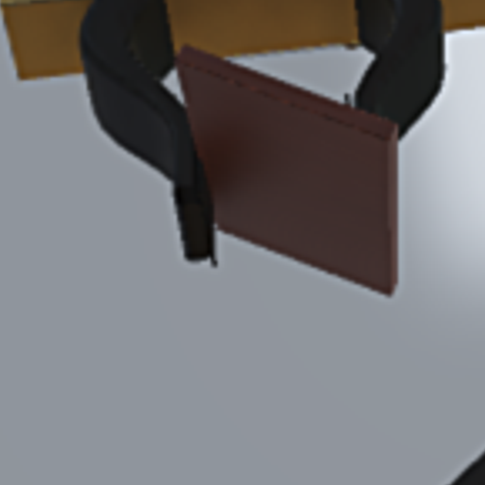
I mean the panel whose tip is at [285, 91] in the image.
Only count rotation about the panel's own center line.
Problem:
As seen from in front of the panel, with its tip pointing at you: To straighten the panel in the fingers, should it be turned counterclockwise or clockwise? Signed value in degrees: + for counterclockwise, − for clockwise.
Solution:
31.5
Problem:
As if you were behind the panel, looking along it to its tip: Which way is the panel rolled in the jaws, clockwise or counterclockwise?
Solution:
Counterclockwise
